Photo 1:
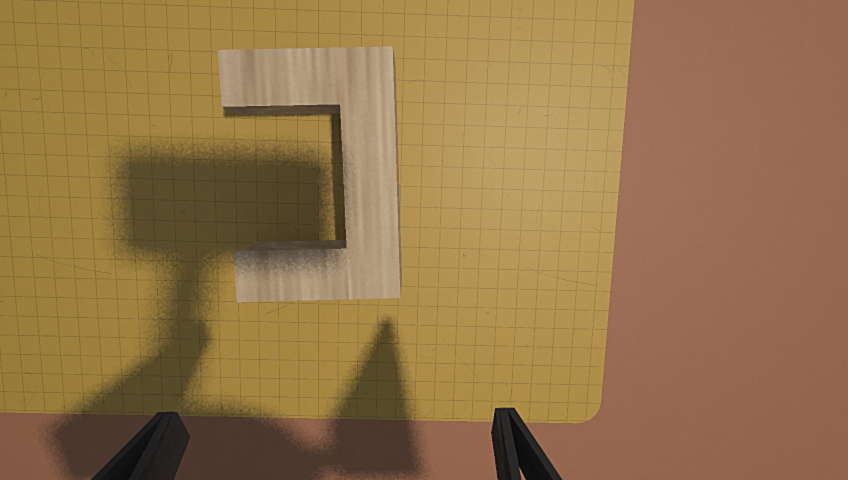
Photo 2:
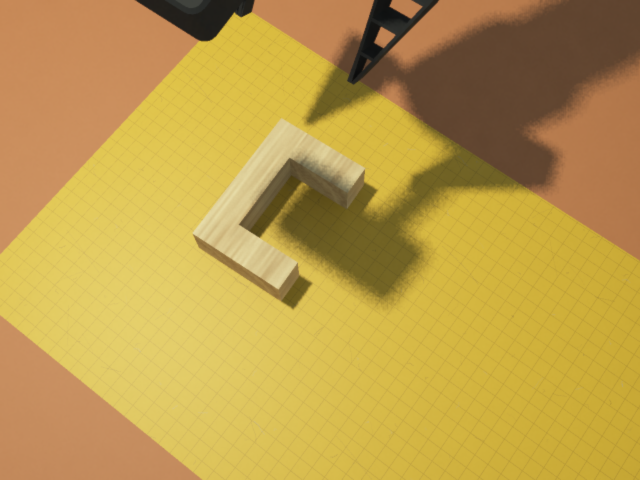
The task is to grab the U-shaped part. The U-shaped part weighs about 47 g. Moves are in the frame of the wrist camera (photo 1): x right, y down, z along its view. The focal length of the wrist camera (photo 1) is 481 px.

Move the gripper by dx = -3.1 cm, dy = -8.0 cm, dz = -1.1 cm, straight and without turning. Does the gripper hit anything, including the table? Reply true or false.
false

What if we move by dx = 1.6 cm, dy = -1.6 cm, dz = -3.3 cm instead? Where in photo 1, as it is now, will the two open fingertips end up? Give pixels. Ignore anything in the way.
(181, 403) and (639, 397)

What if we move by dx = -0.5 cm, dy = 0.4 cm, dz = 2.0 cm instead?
(202, 409) and (460, 406)

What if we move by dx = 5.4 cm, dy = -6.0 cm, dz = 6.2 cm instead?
(433, 178) and (624, 177)

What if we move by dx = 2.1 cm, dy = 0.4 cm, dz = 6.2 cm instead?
(337, 365) and (527, 363)

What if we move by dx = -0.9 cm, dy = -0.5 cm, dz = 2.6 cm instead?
(197, 368) and (444, 366)

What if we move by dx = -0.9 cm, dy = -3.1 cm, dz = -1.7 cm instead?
(86, 284) and (456, 281)

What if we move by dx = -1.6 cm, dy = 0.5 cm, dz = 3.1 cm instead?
(183, 399) and (419, 396)
